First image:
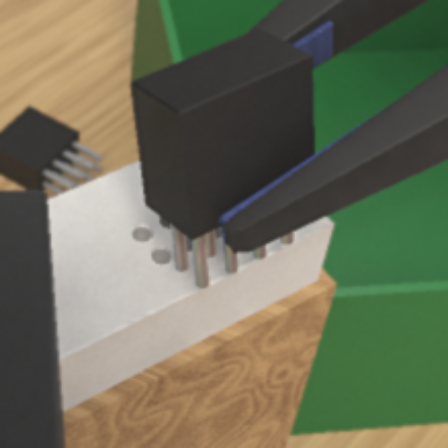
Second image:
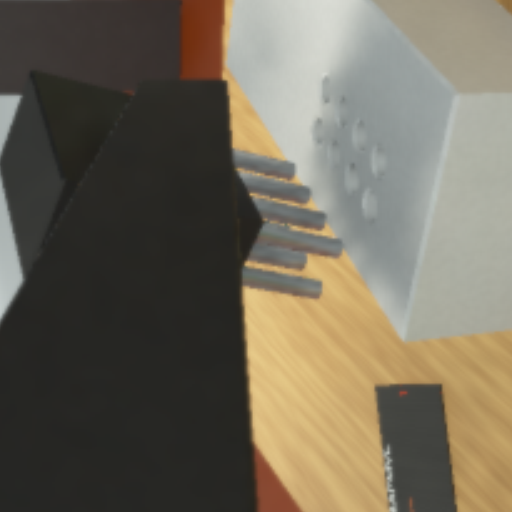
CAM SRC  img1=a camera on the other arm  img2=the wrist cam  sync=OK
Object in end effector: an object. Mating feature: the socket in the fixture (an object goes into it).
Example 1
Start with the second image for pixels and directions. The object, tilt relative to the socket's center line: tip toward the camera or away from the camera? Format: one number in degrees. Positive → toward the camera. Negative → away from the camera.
-8
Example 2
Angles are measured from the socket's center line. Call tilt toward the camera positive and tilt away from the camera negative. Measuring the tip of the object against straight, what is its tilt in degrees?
-8°
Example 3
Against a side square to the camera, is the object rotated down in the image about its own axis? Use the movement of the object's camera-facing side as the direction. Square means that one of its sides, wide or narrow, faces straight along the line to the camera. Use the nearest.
yes
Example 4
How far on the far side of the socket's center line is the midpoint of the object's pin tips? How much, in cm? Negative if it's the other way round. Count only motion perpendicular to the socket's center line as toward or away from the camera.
0.53
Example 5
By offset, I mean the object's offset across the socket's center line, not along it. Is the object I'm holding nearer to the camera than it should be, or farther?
It's farther than it should be.
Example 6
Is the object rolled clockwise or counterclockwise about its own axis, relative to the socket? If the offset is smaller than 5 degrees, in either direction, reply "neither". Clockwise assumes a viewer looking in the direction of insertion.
neither
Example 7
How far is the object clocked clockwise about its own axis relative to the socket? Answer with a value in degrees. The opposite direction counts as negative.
0
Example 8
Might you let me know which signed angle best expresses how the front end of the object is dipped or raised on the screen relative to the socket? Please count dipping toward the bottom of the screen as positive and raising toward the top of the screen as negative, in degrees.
+14°
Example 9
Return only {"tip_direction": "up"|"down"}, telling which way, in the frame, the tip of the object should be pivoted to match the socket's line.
{"tip_direction": "up"}
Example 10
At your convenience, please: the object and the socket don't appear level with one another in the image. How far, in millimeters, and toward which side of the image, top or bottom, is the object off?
Toward the bottom, 8.3 mm
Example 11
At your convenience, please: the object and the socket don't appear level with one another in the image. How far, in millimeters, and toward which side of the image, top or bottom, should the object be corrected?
Toward the top, 8.3 mm
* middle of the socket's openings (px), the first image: (193, 224)
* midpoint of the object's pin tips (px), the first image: (235, 253)
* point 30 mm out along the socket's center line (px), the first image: (216, 73)
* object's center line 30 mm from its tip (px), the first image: (221, 69)
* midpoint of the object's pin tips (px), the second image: (304, 228)
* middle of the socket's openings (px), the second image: (346, 145)
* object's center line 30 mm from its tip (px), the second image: (29, 171)
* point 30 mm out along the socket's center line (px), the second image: (52, 160)
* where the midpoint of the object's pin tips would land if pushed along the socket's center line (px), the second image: (331, 226)
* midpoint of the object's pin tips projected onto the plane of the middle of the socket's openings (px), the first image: (232, 267)
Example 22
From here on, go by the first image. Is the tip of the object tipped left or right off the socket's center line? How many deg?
right, 12 degrees
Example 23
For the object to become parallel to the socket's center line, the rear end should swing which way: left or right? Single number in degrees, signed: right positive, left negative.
12
